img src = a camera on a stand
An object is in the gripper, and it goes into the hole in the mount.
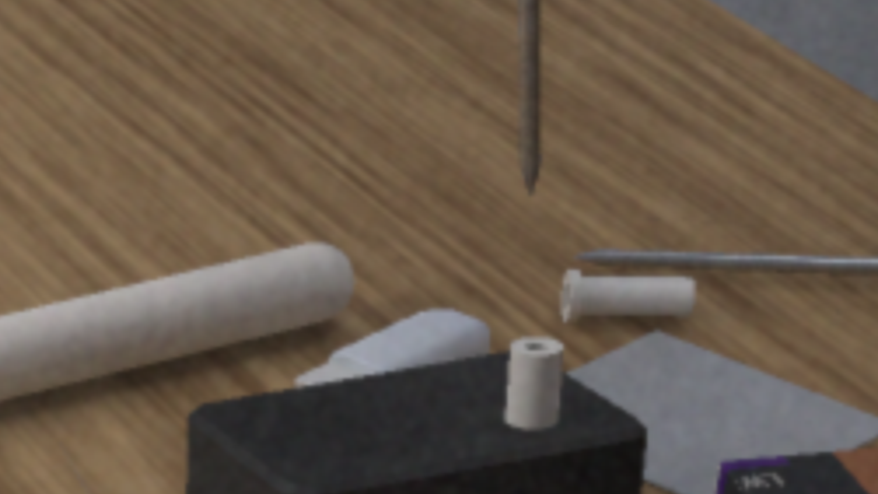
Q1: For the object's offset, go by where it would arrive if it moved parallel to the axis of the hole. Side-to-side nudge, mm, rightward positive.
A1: 2.9 mm

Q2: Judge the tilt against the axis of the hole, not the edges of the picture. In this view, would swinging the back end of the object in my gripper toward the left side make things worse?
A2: Yes
